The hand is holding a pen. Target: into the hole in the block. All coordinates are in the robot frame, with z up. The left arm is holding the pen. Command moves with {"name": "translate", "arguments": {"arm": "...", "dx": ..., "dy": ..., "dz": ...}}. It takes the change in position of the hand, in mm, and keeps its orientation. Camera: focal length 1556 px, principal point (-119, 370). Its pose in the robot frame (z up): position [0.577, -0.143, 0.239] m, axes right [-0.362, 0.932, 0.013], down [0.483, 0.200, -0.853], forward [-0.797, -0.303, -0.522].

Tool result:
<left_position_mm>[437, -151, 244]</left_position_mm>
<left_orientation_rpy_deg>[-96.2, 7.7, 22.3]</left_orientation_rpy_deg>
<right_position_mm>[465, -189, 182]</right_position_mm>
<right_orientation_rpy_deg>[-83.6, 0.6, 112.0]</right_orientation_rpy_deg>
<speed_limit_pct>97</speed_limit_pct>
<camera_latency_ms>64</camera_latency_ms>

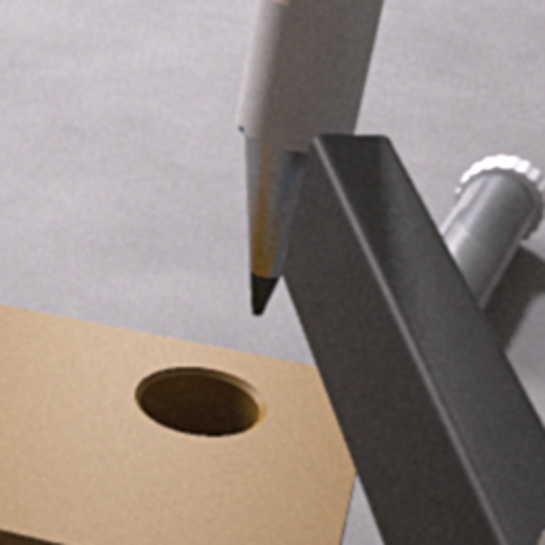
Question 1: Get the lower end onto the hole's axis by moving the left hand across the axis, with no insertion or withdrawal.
{"name": "translate", "arguments": {"arm": "left", "dx": -5, "dy": -5, "dz": 0}}

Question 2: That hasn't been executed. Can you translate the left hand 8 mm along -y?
{"name": "translate", "arguments": {"arm": "left", "dx": 0, "dy": -8, "dz": 0}}
